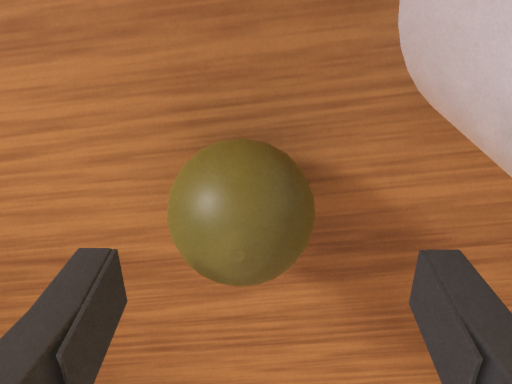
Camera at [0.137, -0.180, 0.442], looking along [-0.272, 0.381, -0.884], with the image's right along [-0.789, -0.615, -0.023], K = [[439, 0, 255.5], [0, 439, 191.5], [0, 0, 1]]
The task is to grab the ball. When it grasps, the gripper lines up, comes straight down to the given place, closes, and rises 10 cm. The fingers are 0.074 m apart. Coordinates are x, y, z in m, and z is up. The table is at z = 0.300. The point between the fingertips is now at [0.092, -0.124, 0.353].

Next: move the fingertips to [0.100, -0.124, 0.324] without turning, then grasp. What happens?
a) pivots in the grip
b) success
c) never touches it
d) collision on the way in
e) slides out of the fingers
b

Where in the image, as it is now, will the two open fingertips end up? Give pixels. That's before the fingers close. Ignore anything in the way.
[126, 204] and [365, 204]

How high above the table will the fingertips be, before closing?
0.024 m

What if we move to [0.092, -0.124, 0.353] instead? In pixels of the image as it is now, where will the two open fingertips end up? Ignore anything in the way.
[125, 276] and [415, 278]

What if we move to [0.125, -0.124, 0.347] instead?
[18, 194] and [314, 194]
